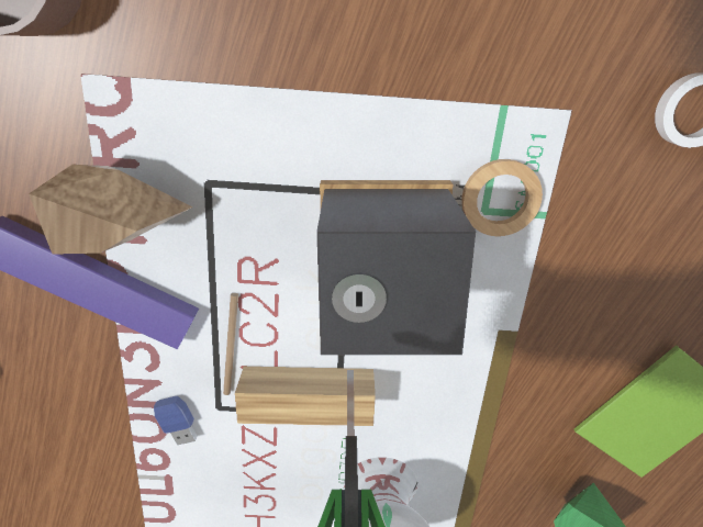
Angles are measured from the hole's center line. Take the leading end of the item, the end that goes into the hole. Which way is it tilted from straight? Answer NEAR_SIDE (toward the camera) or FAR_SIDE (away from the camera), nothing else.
NEAR_SIDE
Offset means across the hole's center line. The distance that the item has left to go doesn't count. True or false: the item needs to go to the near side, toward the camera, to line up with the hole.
True
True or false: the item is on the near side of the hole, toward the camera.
False
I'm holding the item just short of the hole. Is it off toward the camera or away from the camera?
It's off away from the camera.
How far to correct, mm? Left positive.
-3.5 mm
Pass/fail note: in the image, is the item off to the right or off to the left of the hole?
Off to the left
